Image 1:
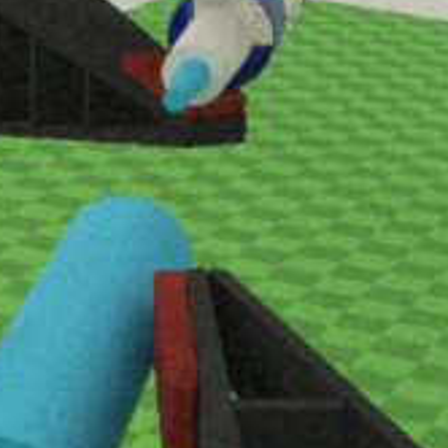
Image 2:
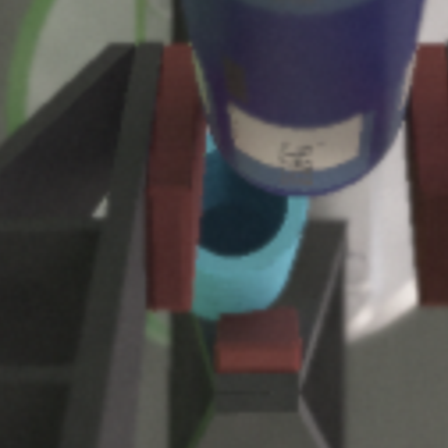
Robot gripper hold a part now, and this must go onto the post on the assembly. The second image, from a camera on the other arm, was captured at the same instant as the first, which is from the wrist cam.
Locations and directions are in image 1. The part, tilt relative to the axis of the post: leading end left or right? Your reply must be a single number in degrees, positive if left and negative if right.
+2
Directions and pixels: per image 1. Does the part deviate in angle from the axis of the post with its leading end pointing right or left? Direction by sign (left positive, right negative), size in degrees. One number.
+2
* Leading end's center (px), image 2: (233, 201)
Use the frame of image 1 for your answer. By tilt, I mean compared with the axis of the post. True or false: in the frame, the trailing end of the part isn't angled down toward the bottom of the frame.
False
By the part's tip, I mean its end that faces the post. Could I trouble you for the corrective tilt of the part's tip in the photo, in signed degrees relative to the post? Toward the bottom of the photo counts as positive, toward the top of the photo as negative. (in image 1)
+2°
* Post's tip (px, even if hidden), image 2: (304, 165)
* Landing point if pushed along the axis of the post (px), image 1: (191, 156)
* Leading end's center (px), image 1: (127, 257)
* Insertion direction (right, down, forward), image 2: [0.08, -0.31, -0.95]
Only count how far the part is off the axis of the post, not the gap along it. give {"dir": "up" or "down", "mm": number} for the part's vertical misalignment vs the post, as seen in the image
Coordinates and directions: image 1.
{"dir": "down", "mm": 5}
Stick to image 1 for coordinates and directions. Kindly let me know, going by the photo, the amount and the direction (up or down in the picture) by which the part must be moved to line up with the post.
Up, 5 mm
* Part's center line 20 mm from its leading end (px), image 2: (230, 228)
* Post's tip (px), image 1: (174, 101)
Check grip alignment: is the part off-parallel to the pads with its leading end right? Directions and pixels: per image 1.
Yes
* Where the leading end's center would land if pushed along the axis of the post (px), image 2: (222, 138)
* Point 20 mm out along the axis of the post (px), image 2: (304, 206)
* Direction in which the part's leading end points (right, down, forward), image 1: [0.11, -0.23, 0.97]
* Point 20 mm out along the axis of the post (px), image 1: (132, 159)
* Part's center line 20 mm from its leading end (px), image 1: (80, 350)
